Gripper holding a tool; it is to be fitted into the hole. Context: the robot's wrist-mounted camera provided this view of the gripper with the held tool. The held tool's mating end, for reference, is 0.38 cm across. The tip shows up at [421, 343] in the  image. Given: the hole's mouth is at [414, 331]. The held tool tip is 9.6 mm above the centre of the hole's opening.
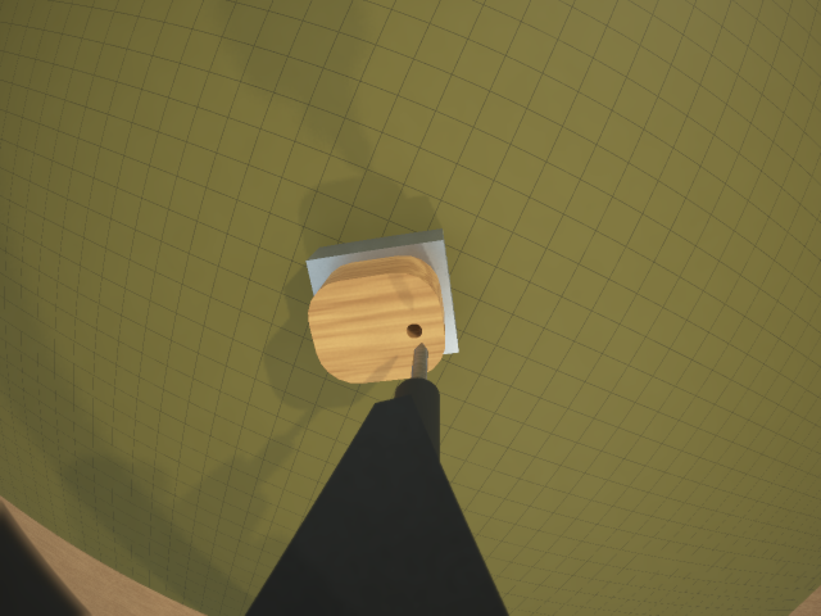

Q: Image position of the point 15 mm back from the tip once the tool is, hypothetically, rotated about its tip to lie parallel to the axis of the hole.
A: [419, 369]
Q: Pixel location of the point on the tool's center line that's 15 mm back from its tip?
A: [419, 369]
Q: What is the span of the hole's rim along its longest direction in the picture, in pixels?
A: 16
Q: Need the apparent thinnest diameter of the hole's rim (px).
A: 15
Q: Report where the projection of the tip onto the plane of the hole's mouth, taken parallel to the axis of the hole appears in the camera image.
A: [422, 329]
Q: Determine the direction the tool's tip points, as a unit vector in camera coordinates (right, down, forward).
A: [0.06, -0.35, 0.94]
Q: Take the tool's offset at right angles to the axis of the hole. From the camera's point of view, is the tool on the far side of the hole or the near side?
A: The near side
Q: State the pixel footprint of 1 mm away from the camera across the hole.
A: 3.2
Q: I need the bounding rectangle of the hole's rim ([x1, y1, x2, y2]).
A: [406, 323, 422, 338]
